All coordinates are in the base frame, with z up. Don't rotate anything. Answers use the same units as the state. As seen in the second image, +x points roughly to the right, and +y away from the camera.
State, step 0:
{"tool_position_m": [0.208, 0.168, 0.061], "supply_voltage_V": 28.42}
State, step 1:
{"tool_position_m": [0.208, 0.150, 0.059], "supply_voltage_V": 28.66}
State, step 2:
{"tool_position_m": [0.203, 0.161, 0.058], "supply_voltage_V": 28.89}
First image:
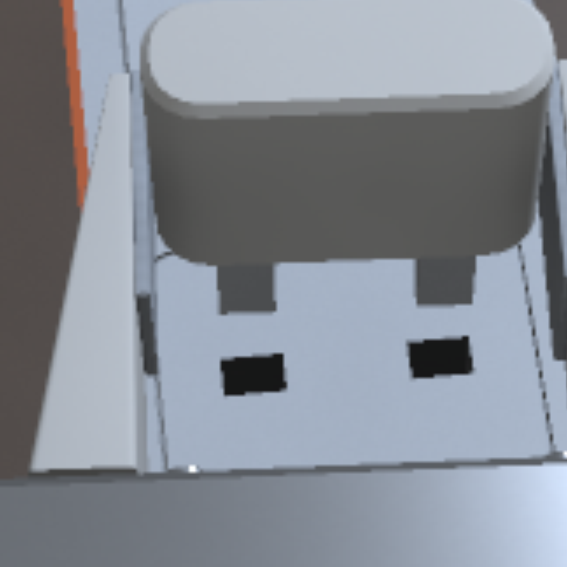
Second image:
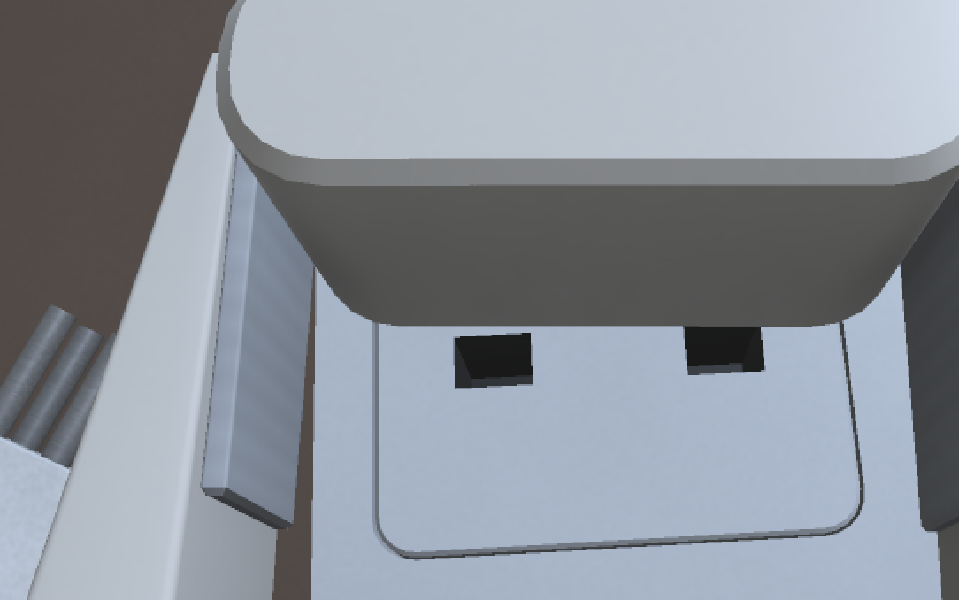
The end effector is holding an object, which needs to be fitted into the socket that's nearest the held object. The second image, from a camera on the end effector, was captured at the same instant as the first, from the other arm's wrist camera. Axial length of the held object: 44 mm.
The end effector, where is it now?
[0.203, 0.161, 0.058]
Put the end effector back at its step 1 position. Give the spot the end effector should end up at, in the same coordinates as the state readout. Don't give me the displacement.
[0.208, 0.150, 0.059]
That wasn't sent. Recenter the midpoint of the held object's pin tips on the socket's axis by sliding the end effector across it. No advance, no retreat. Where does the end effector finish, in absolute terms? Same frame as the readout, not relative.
[0.203, 0.161, 0.058]
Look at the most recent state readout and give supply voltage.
28.89 V
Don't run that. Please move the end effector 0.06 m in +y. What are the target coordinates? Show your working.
Now at [0.203, 0.161, 0.058]
Move by [0.000, 0.060, 0.000]
x: 0.203 + 0.000 = 0.203
y: 0.161 + 0.060 = 0.221
z: 0.058 + 0.000 = 0.058
So: [0.203, 0.221, 0.058]
